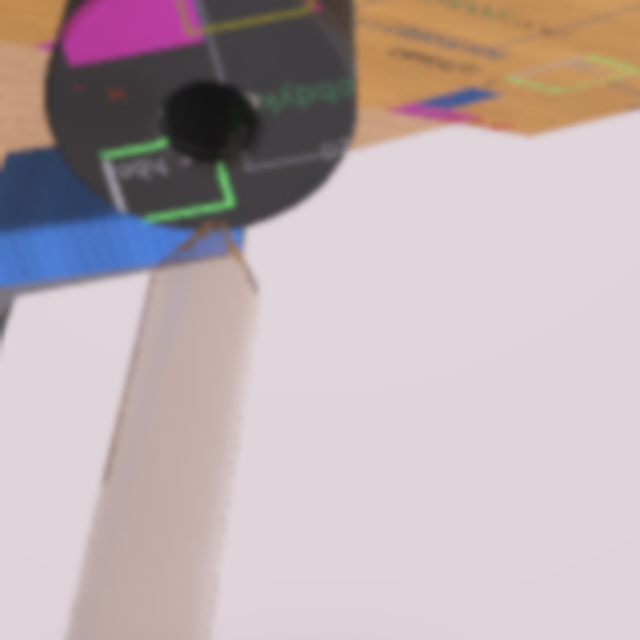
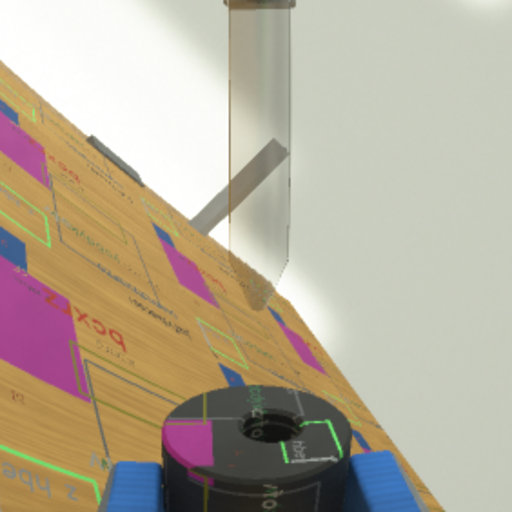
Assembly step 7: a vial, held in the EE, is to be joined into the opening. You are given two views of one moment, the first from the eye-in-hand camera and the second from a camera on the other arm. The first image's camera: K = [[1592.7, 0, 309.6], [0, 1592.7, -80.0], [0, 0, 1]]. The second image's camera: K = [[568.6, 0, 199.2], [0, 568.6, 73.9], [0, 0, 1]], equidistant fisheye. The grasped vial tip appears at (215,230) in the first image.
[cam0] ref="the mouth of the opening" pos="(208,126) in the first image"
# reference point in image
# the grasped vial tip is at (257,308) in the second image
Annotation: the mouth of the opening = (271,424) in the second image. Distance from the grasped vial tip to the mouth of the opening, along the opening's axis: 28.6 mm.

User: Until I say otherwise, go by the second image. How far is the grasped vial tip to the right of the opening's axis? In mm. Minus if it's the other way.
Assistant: -4

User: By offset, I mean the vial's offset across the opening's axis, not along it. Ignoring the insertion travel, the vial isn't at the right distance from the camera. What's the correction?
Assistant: Bring it closer to the camera.

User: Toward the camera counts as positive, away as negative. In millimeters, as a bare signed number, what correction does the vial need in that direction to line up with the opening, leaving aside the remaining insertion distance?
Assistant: 3

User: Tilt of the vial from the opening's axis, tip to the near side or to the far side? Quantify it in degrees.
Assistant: 3.4° to the far side
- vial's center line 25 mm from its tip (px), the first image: (187,378)
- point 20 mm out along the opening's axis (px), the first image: (198,215)
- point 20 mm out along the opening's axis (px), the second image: (274,349)
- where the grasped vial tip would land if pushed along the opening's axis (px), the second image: (254,417)
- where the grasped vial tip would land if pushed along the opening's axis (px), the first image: (227,100)
